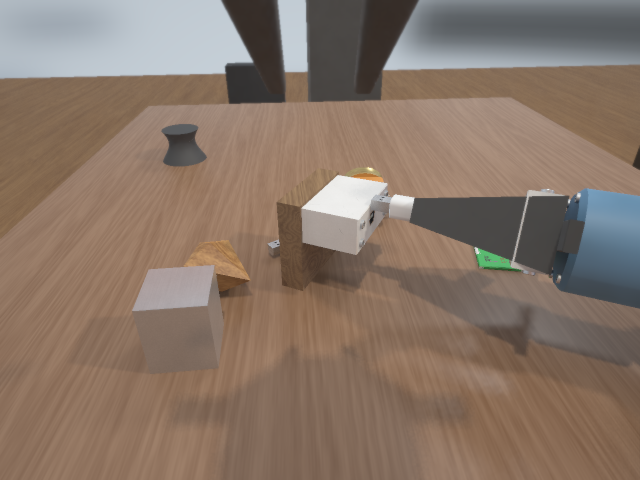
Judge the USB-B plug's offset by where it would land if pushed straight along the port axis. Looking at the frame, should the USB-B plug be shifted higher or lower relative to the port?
Lower

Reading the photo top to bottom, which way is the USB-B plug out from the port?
Toward the top

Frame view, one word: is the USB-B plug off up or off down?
up
